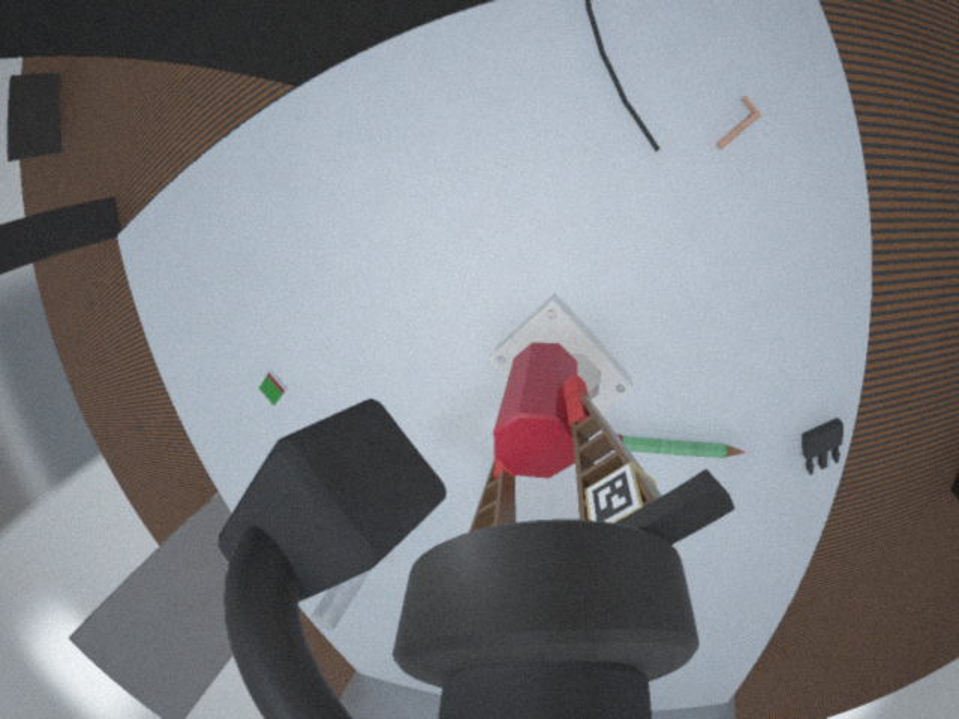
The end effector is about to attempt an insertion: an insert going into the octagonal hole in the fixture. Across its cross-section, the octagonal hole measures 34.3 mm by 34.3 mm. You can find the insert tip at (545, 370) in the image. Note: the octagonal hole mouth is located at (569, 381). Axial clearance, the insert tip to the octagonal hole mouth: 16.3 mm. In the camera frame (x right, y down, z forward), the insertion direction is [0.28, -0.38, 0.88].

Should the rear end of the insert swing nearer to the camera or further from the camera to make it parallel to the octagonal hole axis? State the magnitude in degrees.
nearer, 5°

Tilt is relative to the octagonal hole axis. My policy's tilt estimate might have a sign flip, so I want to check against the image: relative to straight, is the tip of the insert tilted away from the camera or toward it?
The tip is tilted toward the camera.

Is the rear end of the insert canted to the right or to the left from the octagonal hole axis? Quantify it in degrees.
right, 4°

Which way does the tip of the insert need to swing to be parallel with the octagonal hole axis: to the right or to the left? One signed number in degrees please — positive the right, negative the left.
4

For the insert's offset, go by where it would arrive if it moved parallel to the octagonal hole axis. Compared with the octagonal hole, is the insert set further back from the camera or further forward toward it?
Further forward

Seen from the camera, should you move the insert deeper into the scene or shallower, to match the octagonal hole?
Deeper

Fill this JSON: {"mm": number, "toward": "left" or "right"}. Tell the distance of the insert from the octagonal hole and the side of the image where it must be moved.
{"mm": 14.5, "toward": "right"}

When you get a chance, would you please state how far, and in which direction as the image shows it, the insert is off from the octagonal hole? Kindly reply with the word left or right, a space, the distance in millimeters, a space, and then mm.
left 14.5 mm

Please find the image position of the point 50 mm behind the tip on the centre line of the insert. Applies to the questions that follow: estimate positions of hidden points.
(537, 429)

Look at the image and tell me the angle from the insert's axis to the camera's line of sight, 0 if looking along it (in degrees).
30°

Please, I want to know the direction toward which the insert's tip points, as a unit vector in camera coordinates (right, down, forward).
[0.22, -0.48, 0.85]

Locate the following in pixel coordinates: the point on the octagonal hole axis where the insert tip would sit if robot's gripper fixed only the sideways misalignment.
(568, 394)
